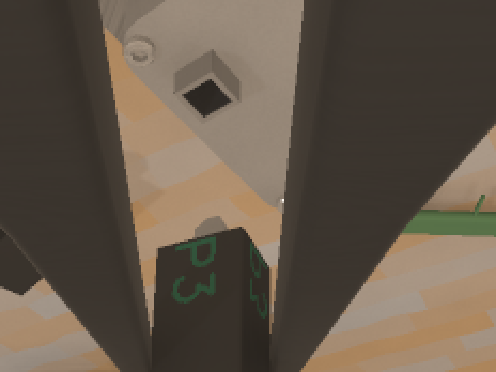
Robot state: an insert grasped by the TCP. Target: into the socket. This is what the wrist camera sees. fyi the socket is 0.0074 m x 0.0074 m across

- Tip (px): [215, 221]
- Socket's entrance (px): [207, 98]
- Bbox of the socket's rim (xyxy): [183, 79, 230, 116]
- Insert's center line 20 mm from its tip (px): [213, 303]
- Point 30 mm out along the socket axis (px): [204, 208]
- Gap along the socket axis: 30.6 mm
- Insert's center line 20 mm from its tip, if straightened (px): [214, 303]
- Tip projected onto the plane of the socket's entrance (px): [217, 110]

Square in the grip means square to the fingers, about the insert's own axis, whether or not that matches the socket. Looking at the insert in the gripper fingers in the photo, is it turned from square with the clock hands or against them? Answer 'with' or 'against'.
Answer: against

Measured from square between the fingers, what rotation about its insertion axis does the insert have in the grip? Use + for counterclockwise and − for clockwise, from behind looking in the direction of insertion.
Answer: 23.4°

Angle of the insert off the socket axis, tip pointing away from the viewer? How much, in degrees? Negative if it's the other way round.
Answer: -0.6

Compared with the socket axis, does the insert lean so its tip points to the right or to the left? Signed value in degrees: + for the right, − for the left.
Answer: 0.6

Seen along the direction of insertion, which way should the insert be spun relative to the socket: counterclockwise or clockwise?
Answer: It should be spun counterclockwise.

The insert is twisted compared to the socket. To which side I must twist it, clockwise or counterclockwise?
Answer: Counterclockwise

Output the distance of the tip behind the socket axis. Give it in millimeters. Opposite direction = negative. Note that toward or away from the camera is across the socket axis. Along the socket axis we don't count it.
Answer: 3.3

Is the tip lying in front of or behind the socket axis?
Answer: Behind
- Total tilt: 0.8°
